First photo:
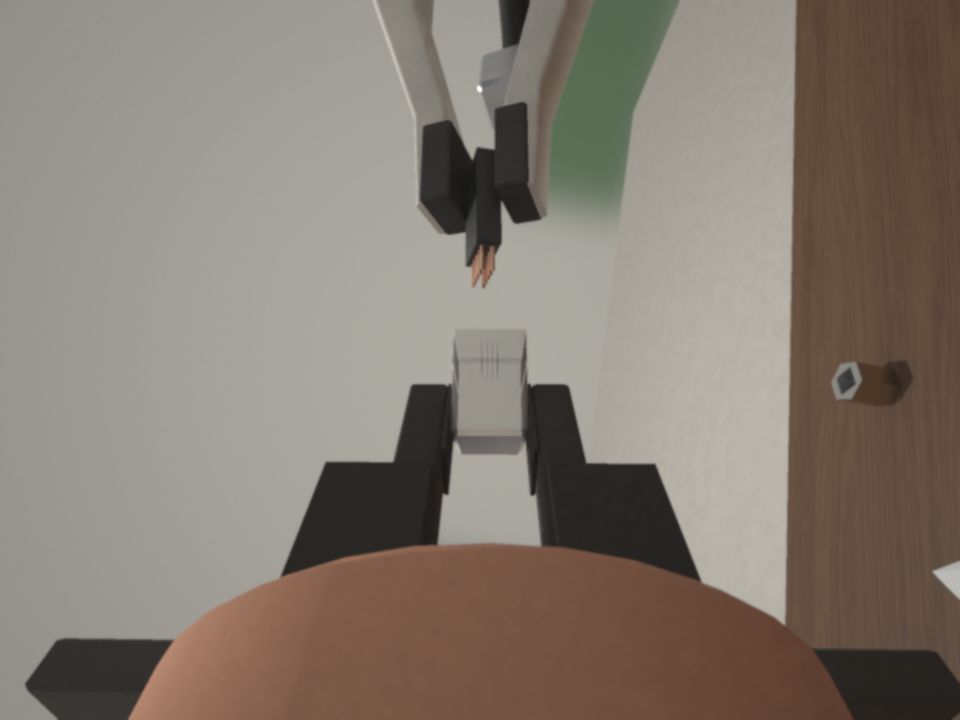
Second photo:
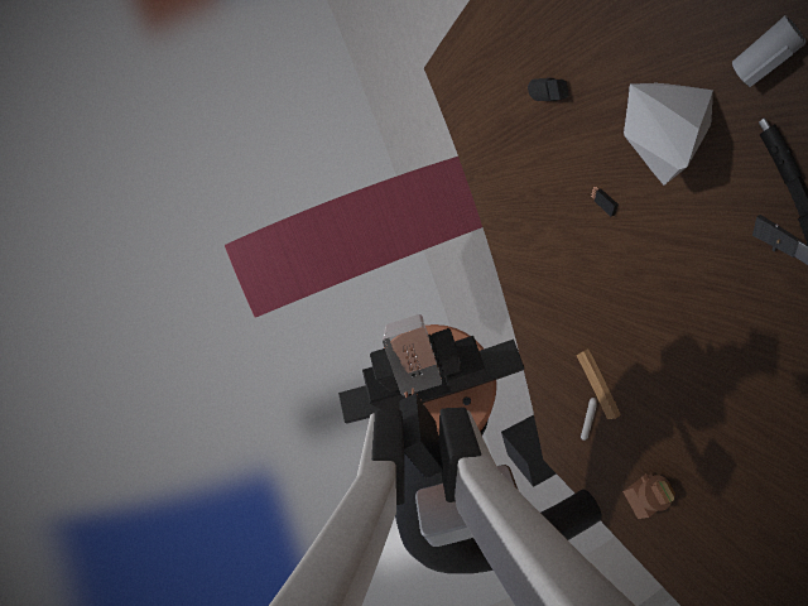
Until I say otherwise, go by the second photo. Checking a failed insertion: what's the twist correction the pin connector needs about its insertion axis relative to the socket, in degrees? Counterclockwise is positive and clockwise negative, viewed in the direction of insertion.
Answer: -13°

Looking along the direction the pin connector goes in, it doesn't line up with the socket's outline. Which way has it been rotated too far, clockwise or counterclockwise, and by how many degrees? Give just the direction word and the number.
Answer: counterclockwise 13

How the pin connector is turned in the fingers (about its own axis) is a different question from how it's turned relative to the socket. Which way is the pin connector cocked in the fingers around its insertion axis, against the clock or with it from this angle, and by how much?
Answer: Against the clock, 31°

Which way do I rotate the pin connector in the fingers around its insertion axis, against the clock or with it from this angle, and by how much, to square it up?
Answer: With the clock, 31°

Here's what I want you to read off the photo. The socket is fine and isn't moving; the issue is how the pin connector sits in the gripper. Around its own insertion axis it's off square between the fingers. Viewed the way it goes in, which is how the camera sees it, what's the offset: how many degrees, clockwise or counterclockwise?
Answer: 31 degrees counterclockwise

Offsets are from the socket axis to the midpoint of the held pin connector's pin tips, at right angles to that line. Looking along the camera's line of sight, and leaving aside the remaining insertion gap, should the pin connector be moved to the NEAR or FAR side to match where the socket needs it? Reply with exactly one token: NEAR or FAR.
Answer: NEAR

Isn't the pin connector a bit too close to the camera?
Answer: No

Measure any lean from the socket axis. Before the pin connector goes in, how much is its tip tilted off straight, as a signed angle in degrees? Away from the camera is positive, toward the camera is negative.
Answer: -6°
